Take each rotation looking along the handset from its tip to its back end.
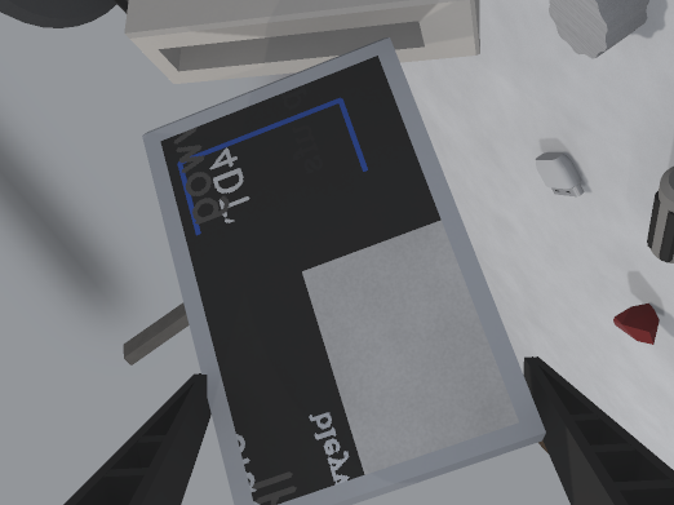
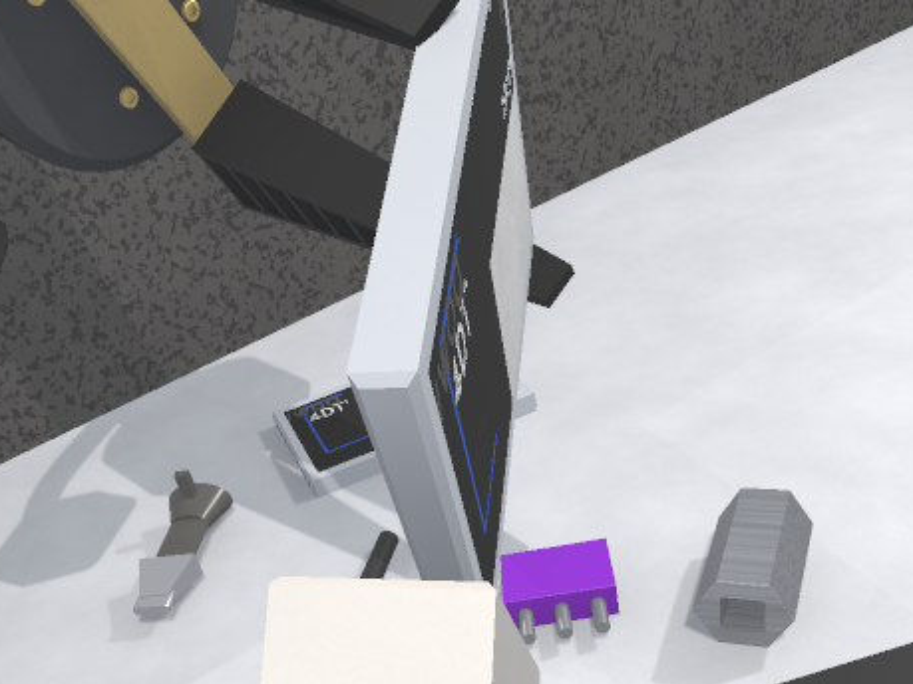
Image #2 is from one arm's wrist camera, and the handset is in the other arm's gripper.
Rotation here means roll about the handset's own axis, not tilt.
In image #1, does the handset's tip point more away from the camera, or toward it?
away
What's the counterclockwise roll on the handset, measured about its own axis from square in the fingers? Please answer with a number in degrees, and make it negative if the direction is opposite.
-9
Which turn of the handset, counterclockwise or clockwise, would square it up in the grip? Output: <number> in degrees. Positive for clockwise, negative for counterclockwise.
-9
